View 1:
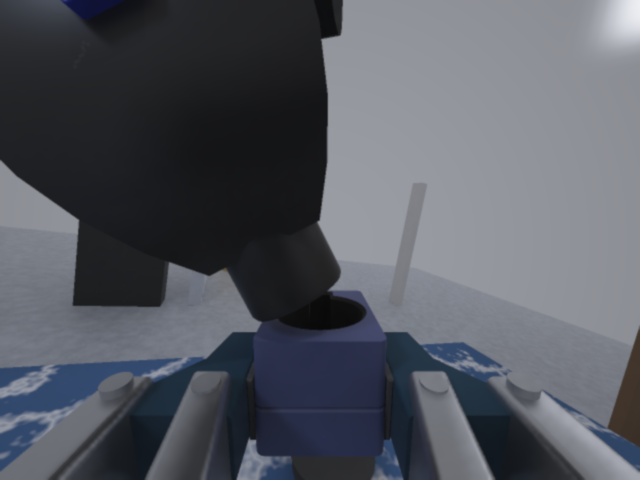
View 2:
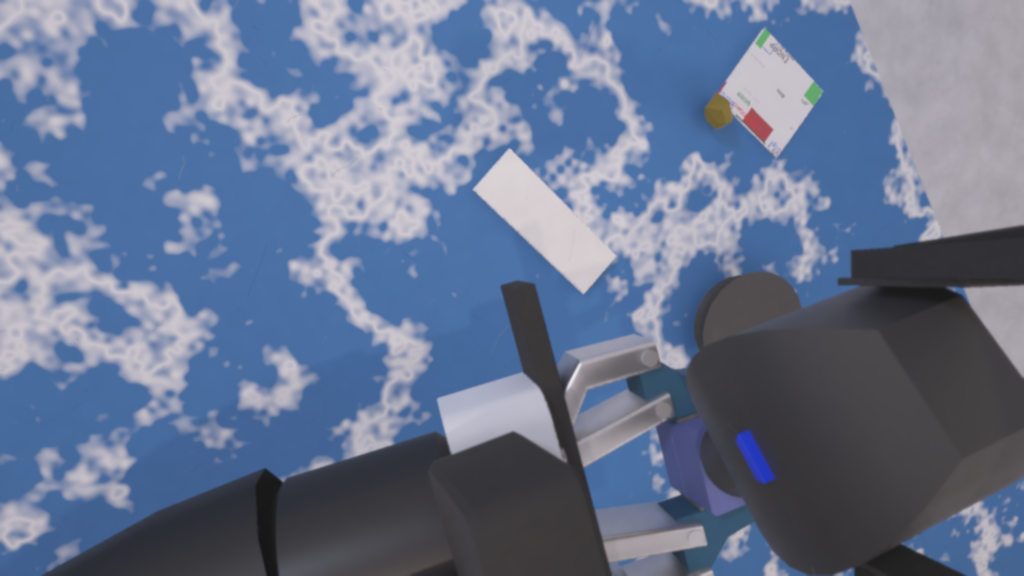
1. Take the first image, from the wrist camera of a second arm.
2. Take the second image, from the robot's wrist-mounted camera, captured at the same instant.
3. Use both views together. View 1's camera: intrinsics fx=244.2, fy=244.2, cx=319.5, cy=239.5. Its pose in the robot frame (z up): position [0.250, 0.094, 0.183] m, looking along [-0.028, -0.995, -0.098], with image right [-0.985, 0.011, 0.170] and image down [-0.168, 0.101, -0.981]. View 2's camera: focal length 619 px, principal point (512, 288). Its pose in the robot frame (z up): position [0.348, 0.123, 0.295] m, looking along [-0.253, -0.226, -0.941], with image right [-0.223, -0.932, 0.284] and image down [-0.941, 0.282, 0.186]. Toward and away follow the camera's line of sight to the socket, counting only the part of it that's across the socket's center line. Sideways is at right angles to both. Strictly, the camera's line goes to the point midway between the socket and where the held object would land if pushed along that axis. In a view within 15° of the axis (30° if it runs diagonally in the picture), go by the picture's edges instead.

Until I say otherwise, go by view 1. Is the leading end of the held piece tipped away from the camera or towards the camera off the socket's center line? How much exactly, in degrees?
towards, 1°
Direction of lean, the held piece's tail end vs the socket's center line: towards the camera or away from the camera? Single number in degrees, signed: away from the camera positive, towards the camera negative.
1
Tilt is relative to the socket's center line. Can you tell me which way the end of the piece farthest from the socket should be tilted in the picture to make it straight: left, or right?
Right
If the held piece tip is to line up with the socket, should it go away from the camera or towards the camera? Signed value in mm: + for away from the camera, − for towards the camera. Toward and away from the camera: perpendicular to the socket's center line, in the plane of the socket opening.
8.6
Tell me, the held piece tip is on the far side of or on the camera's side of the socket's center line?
camera's side
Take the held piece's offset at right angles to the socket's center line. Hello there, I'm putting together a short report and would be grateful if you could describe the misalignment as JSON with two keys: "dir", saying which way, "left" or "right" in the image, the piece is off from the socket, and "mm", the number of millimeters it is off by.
{"dir": "left", "mm": 4.7}
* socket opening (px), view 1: (320, 309)
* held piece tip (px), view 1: (299, 293)
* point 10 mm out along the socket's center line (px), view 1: (320, 269)
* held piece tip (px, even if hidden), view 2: (735, 458)
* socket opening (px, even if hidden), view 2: (751, 455)
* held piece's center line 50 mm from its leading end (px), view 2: (850, 414)
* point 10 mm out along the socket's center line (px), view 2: (775, 465)
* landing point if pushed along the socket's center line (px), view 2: (721, 451)
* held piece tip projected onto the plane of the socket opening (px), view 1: (299, 324)
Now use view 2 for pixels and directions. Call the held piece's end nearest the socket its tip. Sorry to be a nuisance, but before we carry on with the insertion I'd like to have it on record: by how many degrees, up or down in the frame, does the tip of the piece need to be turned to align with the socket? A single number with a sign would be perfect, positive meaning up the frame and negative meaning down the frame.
+20°
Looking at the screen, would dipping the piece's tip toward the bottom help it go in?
No
